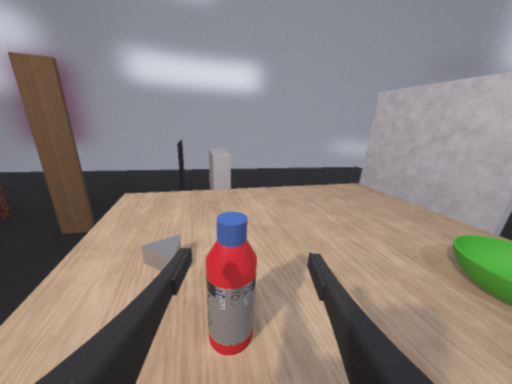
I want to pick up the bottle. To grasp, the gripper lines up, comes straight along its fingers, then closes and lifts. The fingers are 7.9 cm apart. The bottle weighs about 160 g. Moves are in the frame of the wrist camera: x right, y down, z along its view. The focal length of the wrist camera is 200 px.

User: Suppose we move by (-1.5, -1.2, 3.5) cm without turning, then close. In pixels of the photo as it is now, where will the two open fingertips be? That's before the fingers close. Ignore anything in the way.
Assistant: (188, 227) and (280, 231)

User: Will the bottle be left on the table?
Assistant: Yes

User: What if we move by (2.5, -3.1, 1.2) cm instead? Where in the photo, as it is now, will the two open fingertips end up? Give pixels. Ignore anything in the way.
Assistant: (230, 207) and (337, 212)

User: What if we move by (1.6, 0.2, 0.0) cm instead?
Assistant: (216, 257) and (331, 262)

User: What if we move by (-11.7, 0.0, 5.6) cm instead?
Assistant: (88, 236) and (171, 239)

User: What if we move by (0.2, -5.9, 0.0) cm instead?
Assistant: (194, 166) and (310, 172)
